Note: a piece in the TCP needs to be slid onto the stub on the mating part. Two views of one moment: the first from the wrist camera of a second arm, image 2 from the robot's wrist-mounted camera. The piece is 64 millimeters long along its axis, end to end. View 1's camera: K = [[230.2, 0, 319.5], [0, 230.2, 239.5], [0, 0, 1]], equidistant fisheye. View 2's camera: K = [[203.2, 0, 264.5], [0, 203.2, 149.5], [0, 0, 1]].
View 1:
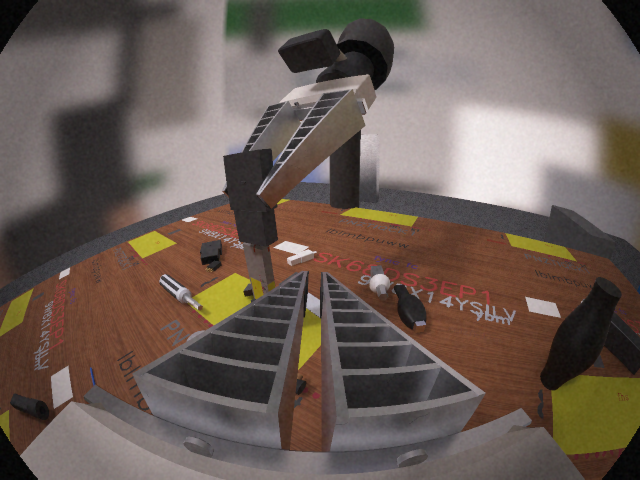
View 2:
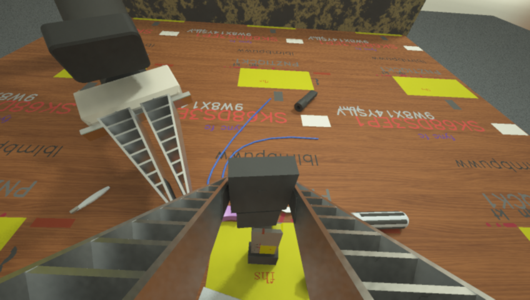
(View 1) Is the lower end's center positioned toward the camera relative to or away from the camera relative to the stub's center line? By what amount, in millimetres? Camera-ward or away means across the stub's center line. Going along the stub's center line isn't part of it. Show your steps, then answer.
View 1: lower end at (258, 240), stub at (255, 242)
View 2: lower end at (256, 218), stub at (267, 225)
Let g be the gap along the axis, d the offset away from view 1's camera, and s the offset to the right in view 1
s ≈ 2.5 mm
In view 1 it looks 0.8 mm out along the axis: 0.93 g + 0.37 d = 0.8
In view 2 it looks -9.2 mm across the axis (right is positive): 0.88 d - 0.47 s = -9.2
Solving: g = 4.5 mm, d = -9.1 mm
Answer: Toward, 9.1 mm

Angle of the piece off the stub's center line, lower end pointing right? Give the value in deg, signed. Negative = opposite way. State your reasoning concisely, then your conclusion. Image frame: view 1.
Lower end at (258, 240)
50 mm back along its center line: (248, 172)
If it were straight, that would be at (249, 172)
The difference has a component of 1.1 px left
At about 1.46 px/mm, that's 1.1 / 1.46 = 0.8 mm
Its upper end leans asin(0.8 / 50) = 1° that way, so its lower end points right
Answer: 1

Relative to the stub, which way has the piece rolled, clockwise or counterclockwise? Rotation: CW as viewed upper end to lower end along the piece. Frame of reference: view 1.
Counterclockwise

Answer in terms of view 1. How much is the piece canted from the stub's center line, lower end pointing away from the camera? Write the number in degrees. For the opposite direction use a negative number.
-1

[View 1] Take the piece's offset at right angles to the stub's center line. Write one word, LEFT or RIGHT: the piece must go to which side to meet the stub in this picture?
LEFT

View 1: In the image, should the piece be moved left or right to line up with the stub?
Left

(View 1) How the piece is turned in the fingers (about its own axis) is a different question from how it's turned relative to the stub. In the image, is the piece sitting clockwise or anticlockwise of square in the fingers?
anticlockwise

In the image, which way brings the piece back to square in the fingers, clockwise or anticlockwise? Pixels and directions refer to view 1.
clockwise
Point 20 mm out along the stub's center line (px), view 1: (251, 217)
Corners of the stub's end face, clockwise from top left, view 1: (245, 240), (249, 239), (265, 244), (261, 246)
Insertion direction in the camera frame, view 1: [0.04, 0.92, 0.39]
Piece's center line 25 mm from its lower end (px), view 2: (258, 202)
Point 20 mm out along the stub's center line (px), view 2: (269, 214)
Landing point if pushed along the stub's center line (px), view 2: (256, 220)
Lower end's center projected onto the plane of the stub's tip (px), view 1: (259, 246)
